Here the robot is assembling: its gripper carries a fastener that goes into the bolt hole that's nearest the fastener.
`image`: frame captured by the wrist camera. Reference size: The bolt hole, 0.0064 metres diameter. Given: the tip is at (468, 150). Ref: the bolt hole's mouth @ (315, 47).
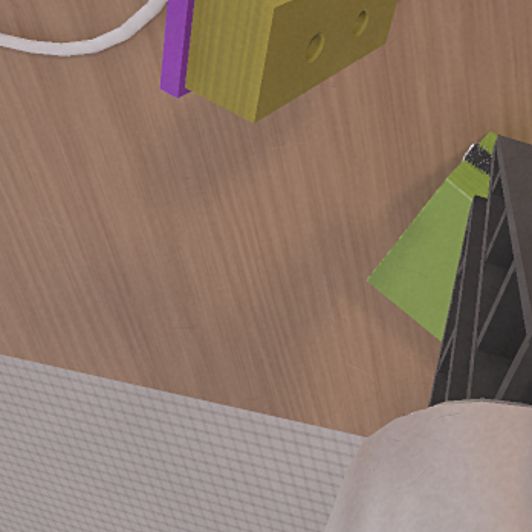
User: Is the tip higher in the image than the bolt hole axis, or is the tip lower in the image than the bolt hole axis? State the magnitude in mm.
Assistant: lower, 5 mm
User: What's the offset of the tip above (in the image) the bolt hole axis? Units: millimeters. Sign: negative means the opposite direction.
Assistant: -5
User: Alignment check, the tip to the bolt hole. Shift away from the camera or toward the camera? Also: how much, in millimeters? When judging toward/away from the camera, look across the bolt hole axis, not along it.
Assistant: toward, 4 mm
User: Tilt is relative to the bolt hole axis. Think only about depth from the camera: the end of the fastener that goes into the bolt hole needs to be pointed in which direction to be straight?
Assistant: Away from the camera
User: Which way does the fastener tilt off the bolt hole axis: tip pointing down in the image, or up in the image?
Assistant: up
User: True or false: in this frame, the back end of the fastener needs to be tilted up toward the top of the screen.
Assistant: True
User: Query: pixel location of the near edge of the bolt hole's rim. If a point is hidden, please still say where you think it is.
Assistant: (309, 44)
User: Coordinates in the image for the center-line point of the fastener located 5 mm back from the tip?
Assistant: (487, 162)
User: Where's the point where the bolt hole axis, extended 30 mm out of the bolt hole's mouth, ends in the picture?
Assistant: (431, 106)
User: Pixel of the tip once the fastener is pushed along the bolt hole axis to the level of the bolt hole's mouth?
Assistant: (311, 70)
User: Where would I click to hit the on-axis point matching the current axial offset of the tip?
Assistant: (476, 128)
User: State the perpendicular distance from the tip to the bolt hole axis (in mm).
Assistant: 6 mm
